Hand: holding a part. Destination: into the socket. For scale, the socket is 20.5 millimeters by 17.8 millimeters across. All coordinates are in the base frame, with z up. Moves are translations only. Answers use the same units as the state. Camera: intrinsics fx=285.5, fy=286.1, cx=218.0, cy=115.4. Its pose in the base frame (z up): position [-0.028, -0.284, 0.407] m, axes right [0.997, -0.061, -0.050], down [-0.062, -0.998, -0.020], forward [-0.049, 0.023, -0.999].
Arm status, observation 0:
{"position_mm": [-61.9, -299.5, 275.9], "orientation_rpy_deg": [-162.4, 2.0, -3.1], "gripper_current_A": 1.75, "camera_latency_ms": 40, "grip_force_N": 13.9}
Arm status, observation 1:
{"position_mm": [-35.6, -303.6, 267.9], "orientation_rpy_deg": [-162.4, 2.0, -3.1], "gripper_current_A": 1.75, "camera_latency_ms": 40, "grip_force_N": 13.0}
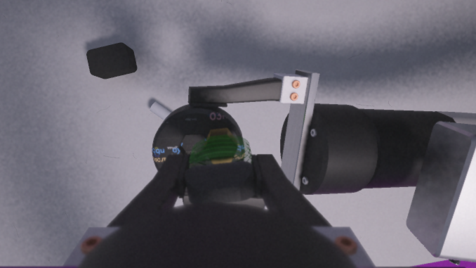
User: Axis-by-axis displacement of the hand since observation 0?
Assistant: [26.3, -4.1, -8.0]
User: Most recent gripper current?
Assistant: 1.75 A
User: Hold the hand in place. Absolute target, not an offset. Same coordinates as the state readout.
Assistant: [-35.6, -303.6, 267.9]
